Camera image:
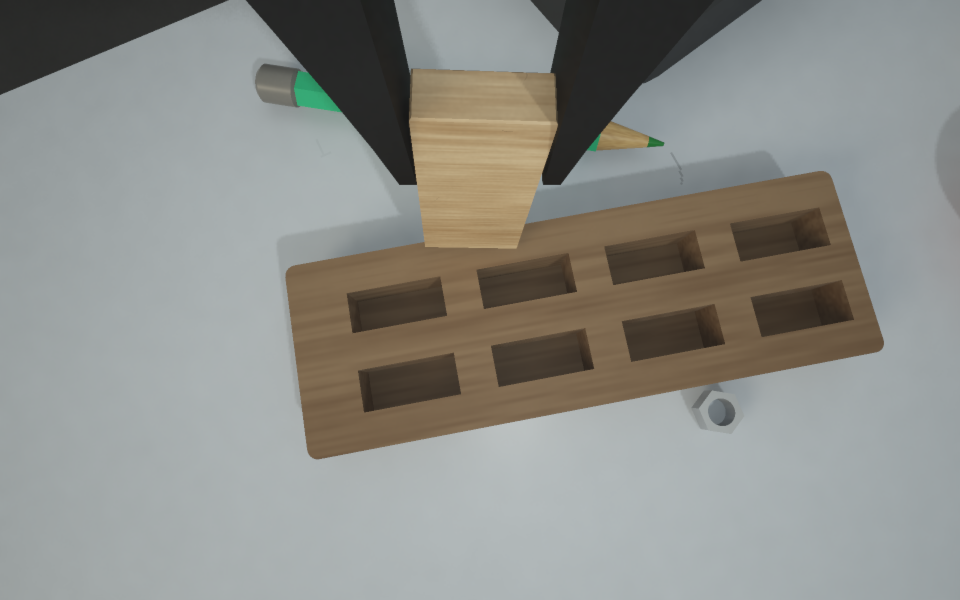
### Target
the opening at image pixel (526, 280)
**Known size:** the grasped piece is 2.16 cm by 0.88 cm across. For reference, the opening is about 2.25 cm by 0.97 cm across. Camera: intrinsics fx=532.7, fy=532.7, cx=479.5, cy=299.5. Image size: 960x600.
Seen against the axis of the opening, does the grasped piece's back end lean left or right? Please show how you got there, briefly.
Bottom at (471, 230)
50 mm back along its center line: (483, 102)
If it were straight, that would be at (465, 128)
The difference has a component of 18.0 px right
At about 6.76 px/mm, that's 18.0 / 6.76 = 2.7 mm
Its back end leans asin(2.7 / 50) = 3° that way, so its bottom points left
Answer: right
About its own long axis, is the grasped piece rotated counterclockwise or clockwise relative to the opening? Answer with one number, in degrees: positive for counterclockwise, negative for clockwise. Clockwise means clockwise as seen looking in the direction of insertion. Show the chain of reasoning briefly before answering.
Across its bottom, its midline runs from (425, 230) to (515, 231)
Matched to the opening, that would run from (426, 237) to (515, 224)
So it's rolled about 11° clockwise
Answer: -11
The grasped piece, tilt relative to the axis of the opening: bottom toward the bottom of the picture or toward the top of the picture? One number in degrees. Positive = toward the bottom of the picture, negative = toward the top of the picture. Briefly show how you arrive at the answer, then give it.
Bottom at (471, 230)
50 mm back along its center line: (483, 102)
If it were straight, that would be at (465, 128)
The difference has a component of 27.4 px toward the top of the picture
At about 6.25 px/mm, that's 27.4 / 6.25 = 4.4 mm
Its back end leans asin(4.4 / 50) = 5° that way, so its bottom points toward the bottom of the picture
Answer: +5
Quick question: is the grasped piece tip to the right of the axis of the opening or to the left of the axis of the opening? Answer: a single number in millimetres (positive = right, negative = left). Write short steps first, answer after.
Bottom at (471, 230), opening at (526, 280)
Gap along the axis ≈ 1.1 mm
Pushed straight in, it lands at (471, 232)
Its miss has a component of 55.2 px left
Scale that way ≈ 4.18 px/mm
Offset = 55.2 / 4.18 = 13.2 mm
Answer: -13.2
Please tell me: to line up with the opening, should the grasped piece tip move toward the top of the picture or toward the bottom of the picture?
down
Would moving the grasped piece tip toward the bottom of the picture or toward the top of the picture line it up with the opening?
down
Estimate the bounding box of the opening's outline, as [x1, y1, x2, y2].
[476, 252, 577, 309]
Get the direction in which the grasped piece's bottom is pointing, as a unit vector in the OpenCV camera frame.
[-0.05, 0.26, 0.96]
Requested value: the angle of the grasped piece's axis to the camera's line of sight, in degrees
23°
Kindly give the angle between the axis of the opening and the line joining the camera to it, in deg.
13°
